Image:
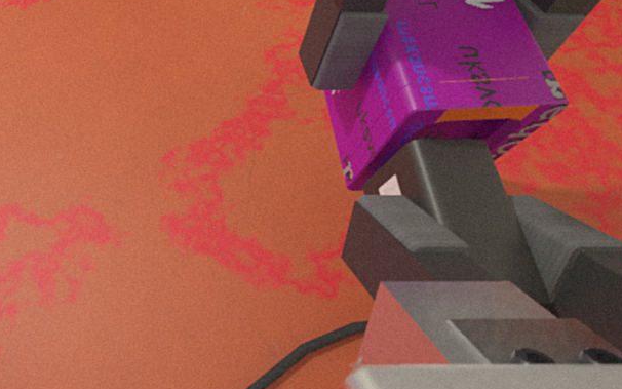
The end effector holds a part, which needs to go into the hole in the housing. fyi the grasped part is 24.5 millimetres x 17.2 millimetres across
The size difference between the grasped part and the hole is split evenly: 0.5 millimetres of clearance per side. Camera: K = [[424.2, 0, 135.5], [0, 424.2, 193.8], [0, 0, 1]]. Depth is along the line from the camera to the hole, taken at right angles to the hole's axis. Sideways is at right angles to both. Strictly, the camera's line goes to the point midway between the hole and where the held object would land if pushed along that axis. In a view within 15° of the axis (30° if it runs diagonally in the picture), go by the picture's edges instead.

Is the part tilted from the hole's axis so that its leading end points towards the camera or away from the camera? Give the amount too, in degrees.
Away, 0.6 degrees
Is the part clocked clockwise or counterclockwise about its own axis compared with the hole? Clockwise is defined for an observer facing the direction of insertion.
Clockwise
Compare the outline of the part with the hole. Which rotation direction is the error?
Clockwise
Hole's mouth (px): [439, 154]
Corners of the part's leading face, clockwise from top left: [362, 185], [412, 137], [484, 138], [420, 185]
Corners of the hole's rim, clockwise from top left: [428, 126], [517, 122], [448, 177], [378, 180]
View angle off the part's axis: 65.0 degrees
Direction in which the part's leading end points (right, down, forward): [0.01, -0.90, 0.43]
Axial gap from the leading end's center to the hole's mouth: 2 mm
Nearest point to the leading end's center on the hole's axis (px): [442, 162]
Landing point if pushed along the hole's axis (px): [414, 156]
